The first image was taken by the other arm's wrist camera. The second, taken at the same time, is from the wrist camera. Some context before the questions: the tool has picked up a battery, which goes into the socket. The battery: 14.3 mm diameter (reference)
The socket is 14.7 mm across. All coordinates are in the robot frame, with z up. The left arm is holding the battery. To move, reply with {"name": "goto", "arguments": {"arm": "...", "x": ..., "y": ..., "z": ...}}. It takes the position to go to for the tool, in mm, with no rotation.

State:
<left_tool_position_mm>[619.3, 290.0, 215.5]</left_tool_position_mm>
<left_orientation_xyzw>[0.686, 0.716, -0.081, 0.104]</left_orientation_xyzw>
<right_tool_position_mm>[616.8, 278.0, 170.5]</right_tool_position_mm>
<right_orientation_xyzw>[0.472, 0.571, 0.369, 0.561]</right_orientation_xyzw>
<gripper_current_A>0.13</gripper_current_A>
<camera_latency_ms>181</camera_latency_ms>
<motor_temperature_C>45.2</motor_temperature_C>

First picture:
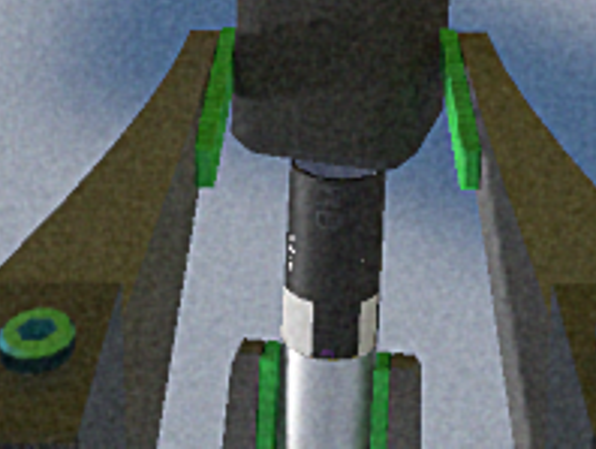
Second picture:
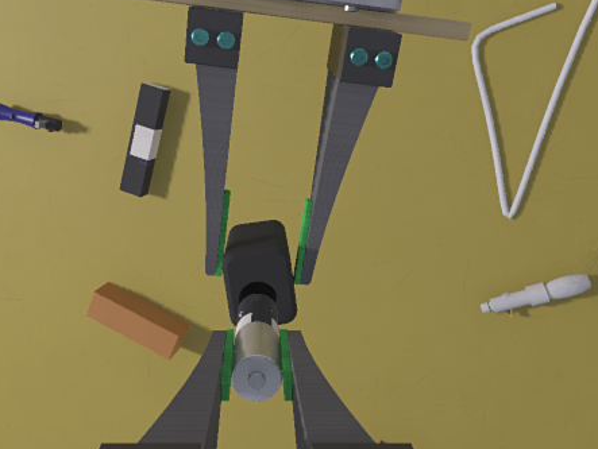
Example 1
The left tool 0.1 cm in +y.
{"name": "goto", "arguments": {"arm": "left", "x": 619.3, "y": 291.0, "z": 215.5}}
